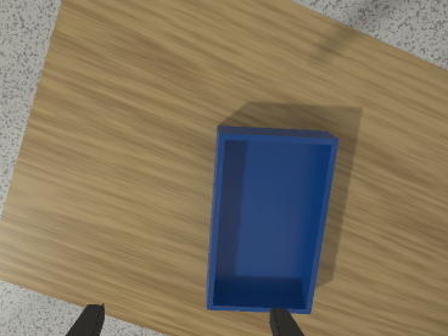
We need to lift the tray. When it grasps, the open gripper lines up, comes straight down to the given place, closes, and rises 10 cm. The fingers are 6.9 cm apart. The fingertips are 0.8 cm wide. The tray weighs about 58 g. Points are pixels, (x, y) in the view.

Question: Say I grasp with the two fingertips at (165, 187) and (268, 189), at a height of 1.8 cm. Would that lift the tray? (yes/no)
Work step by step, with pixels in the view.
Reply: Way in: clear.
The fingers overlap it by 0.6 cm from their tips.
Width at the pads: 0.3 cm
Once gripped, the pads press on it head-on.
Weight: about 58 g
Center of mass: (264, 220), 4.4 cm horizontally from the middle of where it's gripped
The pads can hold that.
Answer: yes
